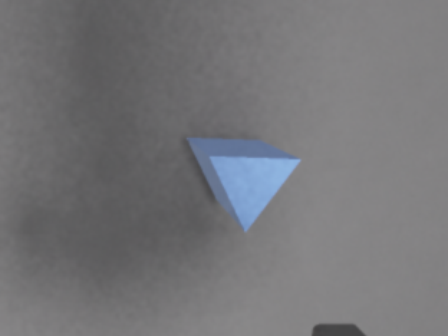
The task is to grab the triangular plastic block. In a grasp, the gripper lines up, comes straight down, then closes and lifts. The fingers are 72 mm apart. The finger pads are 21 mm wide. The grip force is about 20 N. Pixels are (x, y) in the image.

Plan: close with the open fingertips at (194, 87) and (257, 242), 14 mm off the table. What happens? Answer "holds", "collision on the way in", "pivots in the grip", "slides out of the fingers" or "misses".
holds
